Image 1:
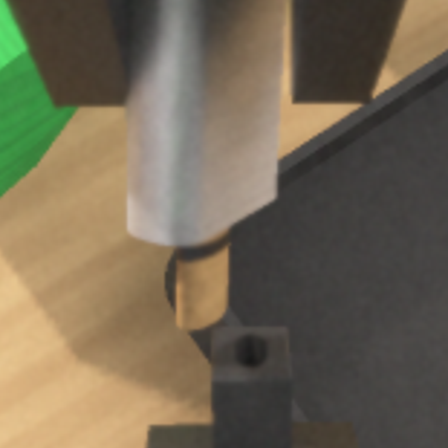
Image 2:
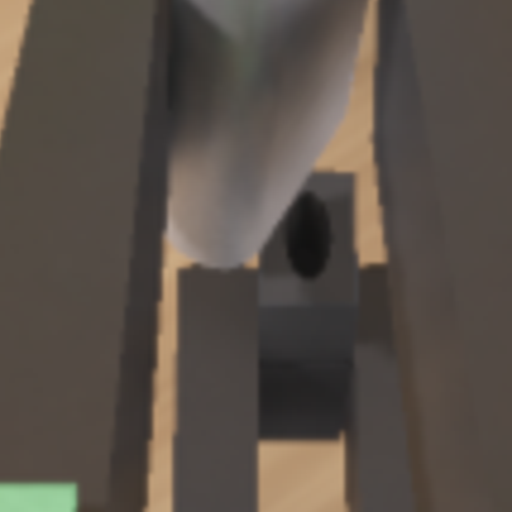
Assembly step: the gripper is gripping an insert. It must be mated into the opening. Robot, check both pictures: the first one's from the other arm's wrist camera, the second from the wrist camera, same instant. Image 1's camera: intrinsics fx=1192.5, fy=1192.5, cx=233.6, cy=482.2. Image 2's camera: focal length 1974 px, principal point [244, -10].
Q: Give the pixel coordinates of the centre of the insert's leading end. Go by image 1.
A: [201, 316]
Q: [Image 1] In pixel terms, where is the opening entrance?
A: [250, 350]
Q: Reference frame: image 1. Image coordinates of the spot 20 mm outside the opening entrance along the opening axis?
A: [250, 179]
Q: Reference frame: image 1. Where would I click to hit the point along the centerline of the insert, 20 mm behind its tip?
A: [206, 139]
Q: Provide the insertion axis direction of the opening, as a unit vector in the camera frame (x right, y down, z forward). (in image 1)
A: [0.01, 0.85, 0.53]
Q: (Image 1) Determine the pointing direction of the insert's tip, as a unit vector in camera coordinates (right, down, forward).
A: [-0.04, 0.84, 0.54]
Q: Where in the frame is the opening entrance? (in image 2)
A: [308, 235]
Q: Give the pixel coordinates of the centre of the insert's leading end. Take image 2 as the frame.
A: [249, 221]
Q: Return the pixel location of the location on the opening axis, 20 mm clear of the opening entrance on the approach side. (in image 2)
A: [315, 131]
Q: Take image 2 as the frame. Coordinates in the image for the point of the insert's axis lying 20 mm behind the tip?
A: [262, 117]
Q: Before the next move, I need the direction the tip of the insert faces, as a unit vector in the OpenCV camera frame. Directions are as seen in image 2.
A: [-0.05, 0.52, 0.85]
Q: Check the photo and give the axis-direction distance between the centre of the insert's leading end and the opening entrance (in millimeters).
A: 4.7
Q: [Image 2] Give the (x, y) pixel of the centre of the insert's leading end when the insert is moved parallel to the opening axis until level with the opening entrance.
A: [248, 243]
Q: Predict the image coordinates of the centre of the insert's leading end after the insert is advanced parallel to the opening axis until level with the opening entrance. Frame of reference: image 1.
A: [202, 354]
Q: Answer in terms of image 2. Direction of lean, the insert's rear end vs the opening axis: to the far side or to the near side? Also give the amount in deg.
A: 1 deg to the near side
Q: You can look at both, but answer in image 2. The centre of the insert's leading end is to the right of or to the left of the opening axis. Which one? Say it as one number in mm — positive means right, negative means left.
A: -5.4
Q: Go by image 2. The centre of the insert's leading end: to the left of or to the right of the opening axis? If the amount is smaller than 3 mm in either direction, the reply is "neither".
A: Left
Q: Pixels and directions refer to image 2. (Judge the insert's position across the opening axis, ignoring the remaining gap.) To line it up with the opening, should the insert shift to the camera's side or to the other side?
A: the other side
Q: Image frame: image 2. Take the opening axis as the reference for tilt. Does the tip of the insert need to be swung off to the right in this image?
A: Yes.
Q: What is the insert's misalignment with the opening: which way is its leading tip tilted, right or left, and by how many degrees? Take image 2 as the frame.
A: Left, 3 degrees
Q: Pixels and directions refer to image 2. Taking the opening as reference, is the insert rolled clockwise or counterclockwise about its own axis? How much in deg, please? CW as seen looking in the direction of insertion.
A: 30 deg clockwise
